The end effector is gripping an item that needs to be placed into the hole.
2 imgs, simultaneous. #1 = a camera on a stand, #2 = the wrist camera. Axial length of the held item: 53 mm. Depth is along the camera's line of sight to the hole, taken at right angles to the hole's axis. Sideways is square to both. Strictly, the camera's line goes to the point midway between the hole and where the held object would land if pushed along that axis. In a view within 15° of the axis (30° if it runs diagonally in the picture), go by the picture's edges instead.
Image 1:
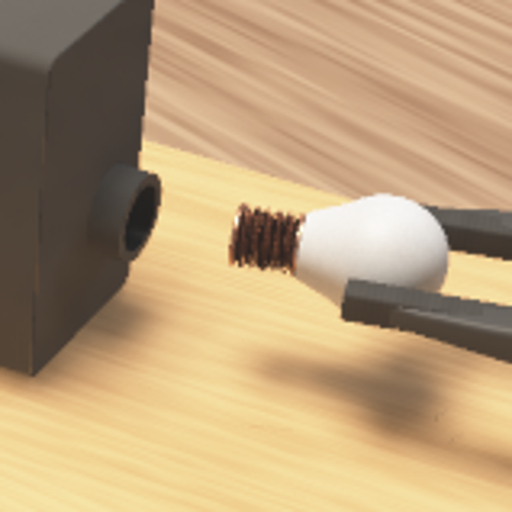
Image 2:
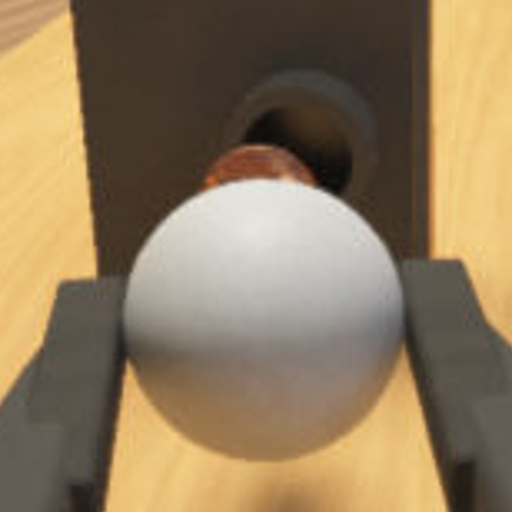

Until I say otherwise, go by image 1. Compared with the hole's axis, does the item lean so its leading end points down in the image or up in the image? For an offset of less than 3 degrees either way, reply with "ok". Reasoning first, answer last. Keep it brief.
Leading end at (234, 234)
50 mm back along its center line: (436, 268)
If it were straight, that would be at (424, 292)
The difference has a component of 26.6 px up in the image
At about 4.1 px/mm, that's 26.6 / 4.1 = 6.5 mm
Its rear end leans asin(6.5 / 50) = 7° that way, so its leading end points down in the image
Answer: down
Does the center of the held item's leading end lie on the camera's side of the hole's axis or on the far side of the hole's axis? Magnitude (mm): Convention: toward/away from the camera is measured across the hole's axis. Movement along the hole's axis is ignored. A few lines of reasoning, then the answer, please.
Image 1: leading end at (234, 234), hole at (140, 218)
Image 2: leading end at (258, 199), hole at (295, 160)
Let g be the gap along the axis, d the offset away from image 1's camera, and s the offset downward in image 1
s ≈ -3.1 mm
In image 1 it looks 23.7 mm out along the axis: 0.94 g + 0.34 d = 23.7
In image 2 it looks -1.9 mm across the axis (right is positive): 1.0 d - 0.08 s = -1.9
Solving: g = 26.0 mm, d = -2.1 mm
Answer: camera's side, 2.1 mm
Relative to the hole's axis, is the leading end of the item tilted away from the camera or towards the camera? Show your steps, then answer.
If it were straight, the item would be seen about 72° from end-on
It's seen about 84° from end-on
Its rear end leans 84 - 72 = 12° away from the camera, so its leading end points towards the camera
Answer: towards
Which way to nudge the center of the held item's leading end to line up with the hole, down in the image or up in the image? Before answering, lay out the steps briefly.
Leading end at (234, 234), hole at (140, 218)
Gap along the axis ≈ 26.0 mm
Pushed straight in, it lands at (141, 206)
Its miss has a component of 12.0 px up in the image
Scale that way ≈ 3.86 px/mm
Offset = 12.0 / 3.86 = 3.1 mm
Answer: down
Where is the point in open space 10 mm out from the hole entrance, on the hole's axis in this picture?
(175, 229)
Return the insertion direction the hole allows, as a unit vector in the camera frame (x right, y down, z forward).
[-0.81, -0.32, 0.49]
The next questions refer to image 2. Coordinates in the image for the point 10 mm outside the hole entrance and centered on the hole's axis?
(282, 183)
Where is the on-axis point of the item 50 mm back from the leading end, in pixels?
(267, 378)
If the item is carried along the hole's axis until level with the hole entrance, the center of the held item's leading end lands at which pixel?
(294, 137)
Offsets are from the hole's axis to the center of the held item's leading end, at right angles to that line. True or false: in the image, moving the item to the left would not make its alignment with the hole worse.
False
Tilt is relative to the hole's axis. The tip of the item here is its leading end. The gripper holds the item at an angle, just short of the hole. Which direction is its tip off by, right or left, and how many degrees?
Left, 12 degrees
